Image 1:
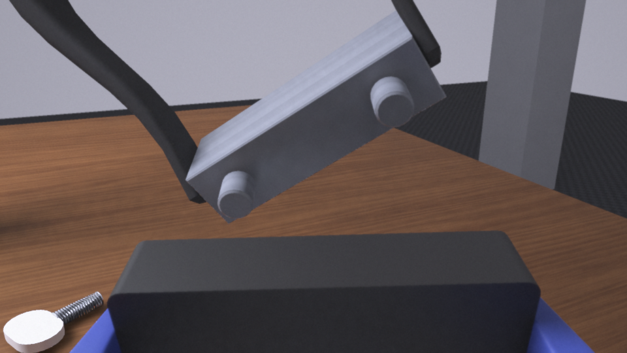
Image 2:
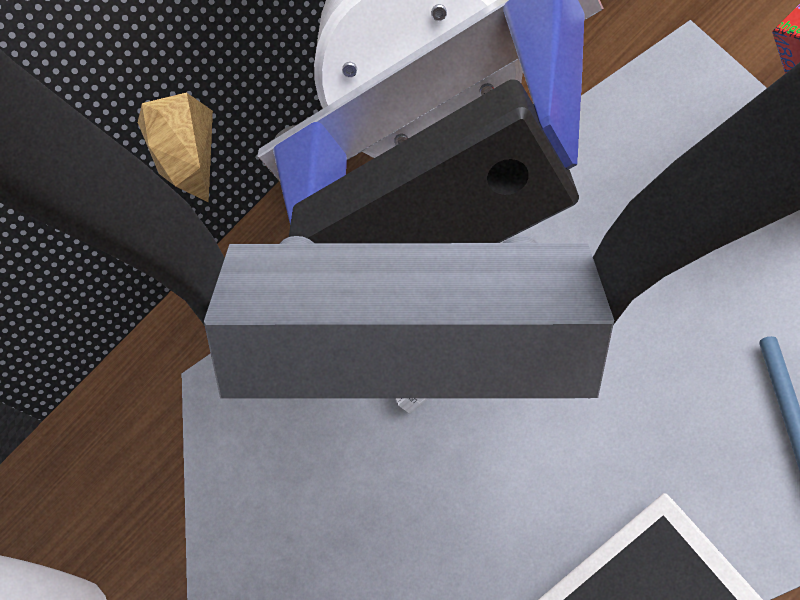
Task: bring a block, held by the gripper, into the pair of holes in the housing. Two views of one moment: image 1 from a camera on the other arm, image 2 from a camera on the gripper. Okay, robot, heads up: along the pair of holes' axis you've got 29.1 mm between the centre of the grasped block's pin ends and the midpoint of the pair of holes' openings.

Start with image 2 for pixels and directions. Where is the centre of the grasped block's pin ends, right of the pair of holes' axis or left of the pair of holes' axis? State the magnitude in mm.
4.4 mm left
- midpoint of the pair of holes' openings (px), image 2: [425, 221]
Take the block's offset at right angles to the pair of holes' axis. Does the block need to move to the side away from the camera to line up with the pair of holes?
Yes
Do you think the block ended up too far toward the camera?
Yes
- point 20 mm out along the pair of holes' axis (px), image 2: [430, 272]
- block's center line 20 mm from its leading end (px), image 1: [309, 123]
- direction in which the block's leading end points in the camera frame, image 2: [0.01, -0.61, 0.79]
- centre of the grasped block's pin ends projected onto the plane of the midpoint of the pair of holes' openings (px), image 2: [404, 176]
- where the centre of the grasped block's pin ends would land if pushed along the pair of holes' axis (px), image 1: [310, 230]
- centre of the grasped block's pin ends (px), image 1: [310, 160]
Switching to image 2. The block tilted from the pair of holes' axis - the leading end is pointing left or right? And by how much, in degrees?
1 deg right
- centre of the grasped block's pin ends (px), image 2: [408, 252]
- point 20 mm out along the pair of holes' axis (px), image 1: [323, 230]
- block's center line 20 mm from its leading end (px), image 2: [408, 311]
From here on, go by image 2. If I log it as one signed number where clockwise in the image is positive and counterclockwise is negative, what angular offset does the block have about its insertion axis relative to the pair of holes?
32°
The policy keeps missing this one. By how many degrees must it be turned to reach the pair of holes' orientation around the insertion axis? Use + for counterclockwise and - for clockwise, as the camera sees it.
32°
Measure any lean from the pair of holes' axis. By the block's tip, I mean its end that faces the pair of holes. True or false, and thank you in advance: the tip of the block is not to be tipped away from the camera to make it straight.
True
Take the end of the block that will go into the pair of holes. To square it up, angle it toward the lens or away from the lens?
Toward the lens
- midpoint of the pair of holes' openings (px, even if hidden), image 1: [325, 288]
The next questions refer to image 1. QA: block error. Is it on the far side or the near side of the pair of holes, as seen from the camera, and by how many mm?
Near side, 13.7 mm
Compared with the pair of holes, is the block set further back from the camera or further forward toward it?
Further forward
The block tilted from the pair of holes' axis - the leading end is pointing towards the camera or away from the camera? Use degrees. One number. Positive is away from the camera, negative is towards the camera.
4
